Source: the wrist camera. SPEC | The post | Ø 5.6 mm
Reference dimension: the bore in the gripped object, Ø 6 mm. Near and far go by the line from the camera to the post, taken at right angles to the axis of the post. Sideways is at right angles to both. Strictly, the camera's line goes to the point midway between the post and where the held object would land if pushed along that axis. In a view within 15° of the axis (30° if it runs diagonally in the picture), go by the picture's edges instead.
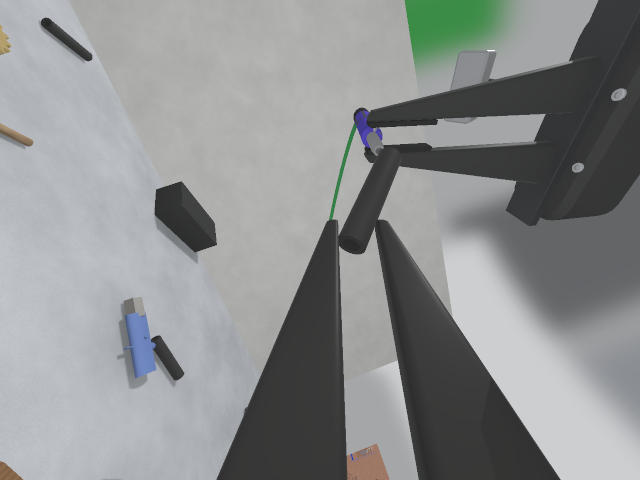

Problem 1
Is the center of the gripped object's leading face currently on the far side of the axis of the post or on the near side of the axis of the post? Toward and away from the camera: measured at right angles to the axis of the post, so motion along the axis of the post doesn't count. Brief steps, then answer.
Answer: Leading end at [389, 157], post at [378, 150]
Gap along the axis ≈ 5.8 mm
Pushed straight on, it lands at [387, 152]
Its miss has a component of 5.9 px to the far side
Scale that way ≈ 2.26 px/mm
Offset = 5.9 / 2.26 = 2.6 mm
So: Far side

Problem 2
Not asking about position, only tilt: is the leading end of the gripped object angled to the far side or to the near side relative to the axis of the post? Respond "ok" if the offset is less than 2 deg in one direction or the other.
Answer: Near side

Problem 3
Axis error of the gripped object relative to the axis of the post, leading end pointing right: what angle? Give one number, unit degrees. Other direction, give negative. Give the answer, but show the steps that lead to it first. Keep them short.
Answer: Leading end at [389, 157]
30 mm back along its center line: [366, 209]
If it were straight, that would be at [408, 188]
The difference has a component of 47.7 px left
At about 3.16 px/mm, that's 47.7 / 3.16 = 15.1 mm
Its tail end leans asin(15.1 / 30) = 30° that way, so its leading end points right
So: 30

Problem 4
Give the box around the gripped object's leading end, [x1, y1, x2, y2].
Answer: [378, 146, 401, 166]

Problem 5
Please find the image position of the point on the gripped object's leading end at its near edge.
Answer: [384, 147]

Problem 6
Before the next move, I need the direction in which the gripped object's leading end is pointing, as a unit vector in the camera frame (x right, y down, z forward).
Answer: [0.40, -0.77, 0.51]

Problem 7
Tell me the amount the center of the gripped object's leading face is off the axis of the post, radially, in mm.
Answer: 3.7
